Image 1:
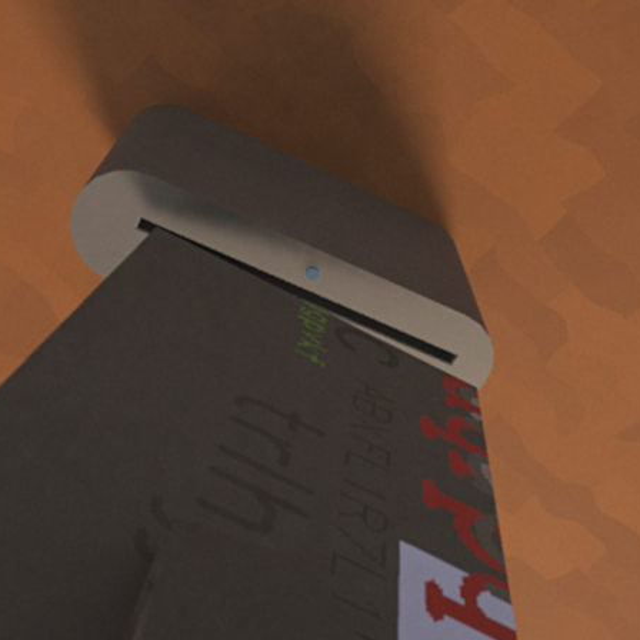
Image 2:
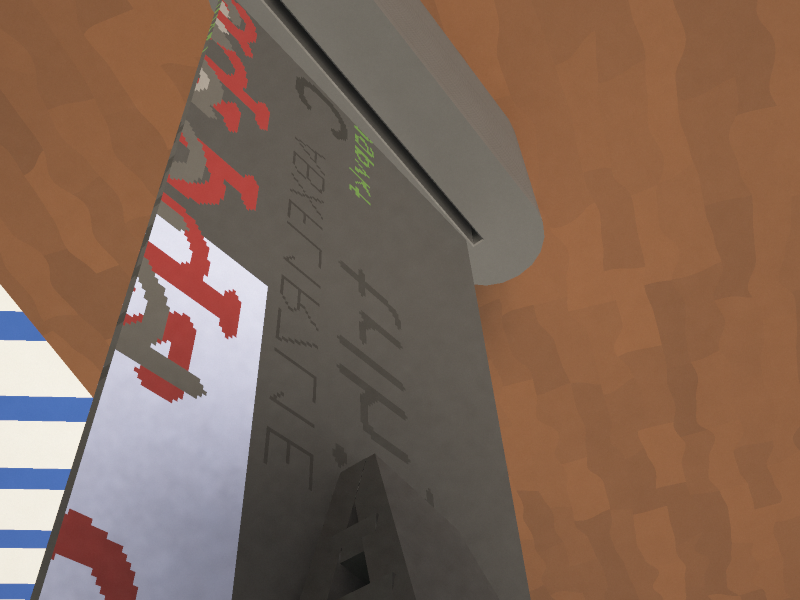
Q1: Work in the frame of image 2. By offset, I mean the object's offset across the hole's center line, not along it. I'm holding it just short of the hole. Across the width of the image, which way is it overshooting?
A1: To the left.
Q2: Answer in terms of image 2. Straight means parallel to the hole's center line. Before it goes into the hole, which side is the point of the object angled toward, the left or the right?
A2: It's angled toward the left.
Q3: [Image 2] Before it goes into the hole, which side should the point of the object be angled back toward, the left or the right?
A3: It should be angled back toward the right.
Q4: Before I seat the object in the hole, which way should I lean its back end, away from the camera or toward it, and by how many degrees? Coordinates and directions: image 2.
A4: Toward the camera, by 8 degrees.
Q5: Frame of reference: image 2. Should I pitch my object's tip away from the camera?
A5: Yes.
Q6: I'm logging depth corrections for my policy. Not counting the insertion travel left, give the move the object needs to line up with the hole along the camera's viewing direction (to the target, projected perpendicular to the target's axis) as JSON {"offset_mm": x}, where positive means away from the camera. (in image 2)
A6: {"offset_mm": 0.6}
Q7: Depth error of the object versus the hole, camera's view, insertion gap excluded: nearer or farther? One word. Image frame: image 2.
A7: nearer
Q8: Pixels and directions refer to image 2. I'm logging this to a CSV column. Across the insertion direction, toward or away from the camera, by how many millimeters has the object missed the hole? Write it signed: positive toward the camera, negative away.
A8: 0.6
